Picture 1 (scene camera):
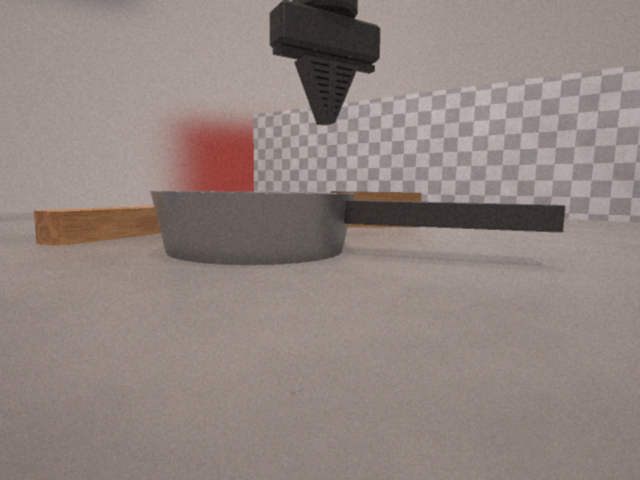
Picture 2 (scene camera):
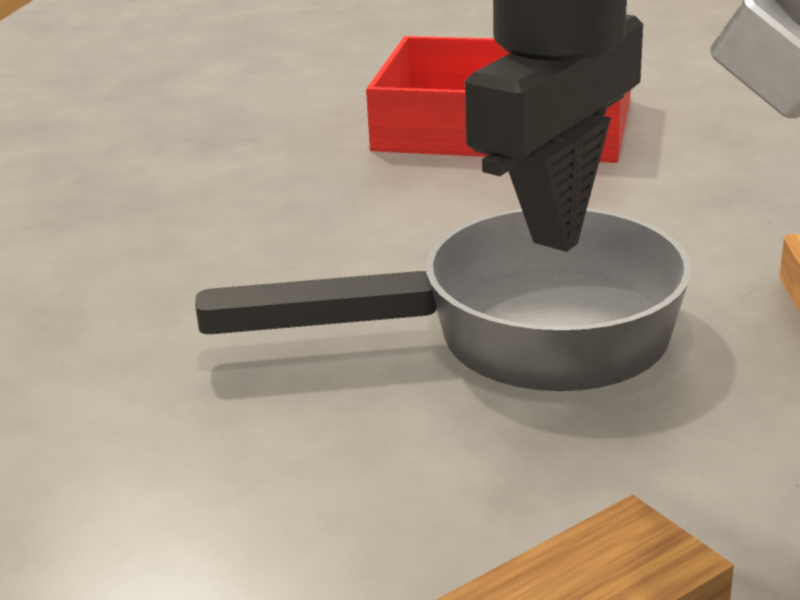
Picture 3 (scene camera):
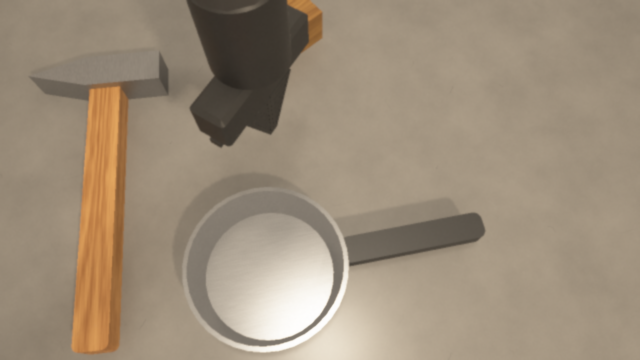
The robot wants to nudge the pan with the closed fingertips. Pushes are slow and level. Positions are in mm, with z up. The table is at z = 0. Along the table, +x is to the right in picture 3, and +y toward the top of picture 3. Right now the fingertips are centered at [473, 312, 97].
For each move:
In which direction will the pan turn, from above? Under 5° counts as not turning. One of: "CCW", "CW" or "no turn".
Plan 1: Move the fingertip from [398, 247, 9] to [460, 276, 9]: CW
